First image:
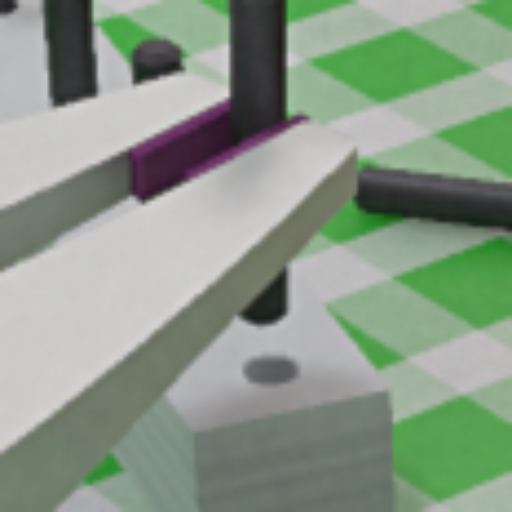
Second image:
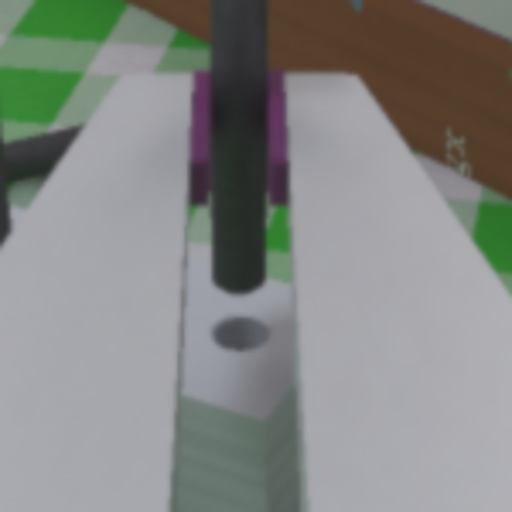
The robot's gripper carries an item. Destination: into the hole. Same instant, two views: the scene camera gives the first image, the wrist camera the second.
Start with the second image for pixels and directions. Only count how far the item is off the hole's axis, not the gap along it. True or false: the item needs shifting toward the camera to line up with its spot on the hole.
False
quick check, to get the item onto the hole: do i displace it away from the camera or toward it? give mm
away from the camera, 1.0 mm
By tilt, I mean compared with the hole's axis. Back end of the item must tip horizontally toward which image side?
Left
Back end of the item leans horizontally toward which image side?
Right
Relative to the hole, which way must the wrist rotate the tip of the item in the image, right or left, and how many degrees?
Right, 2.2 degrees
